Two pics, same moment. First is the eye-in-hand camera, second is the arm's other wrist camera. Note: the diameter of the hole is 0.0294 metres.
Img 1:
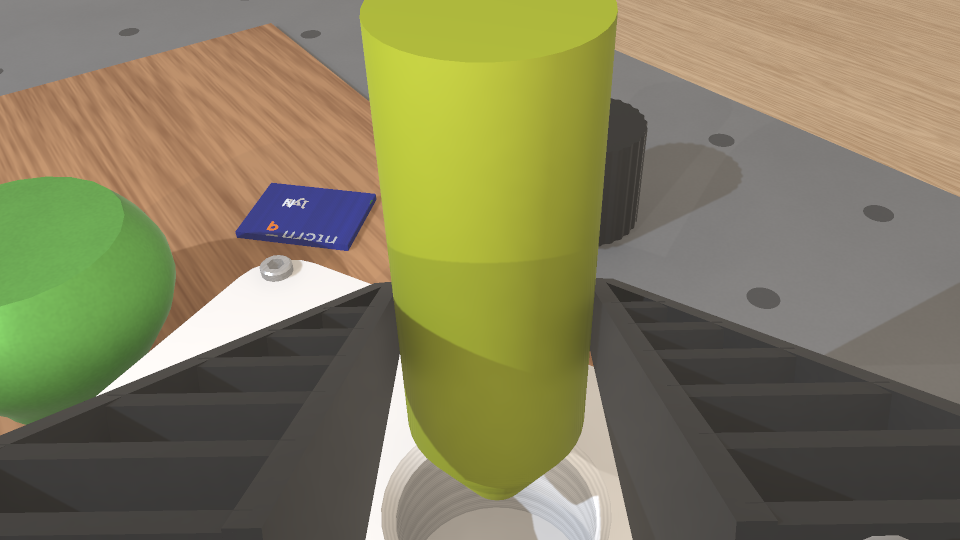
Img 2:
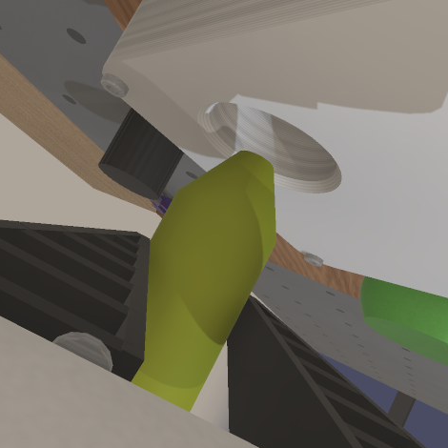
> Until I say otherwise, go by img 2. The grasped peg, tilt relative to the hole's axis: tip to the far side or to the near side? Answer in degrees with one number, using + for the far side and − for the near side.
0

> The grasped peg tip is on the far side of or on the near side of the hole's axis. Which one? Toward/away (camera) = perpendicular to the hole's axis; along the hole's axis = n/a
far side

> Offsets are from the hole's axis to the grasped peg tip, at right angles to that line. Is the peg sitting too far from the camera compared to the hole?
Yes

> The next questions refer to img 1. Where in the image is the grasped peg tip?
(497, 475)

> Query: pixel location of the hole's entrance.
(495, 505)

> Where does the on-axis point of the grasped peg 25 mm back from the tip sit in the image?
(494, 356)

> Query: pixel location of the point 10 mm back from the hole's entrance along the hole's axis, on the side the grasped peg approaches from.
(494, 462)

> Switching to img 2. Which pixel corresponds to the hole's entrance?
(266, 152)

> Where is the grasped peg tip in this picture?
(255, 161)

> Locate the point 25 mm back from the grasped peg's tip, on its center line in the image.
(203, 260)

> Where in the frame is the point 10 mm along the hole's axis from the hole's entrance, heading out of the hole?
(245, 192)

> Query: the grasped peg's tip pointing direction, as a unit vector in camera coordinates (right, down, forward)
[0.47, -0.88, 0.12]

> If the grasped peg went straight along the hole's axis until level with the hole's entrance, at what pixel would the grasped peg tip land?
(258, 156)

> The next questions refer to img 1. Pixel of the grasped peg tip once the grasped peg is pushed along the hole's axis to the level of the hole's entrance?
(497, 481)

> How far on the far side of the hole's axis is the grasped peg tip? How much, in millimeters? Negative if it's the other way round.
4.2

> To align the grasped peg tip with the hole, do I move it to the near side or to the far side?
near side
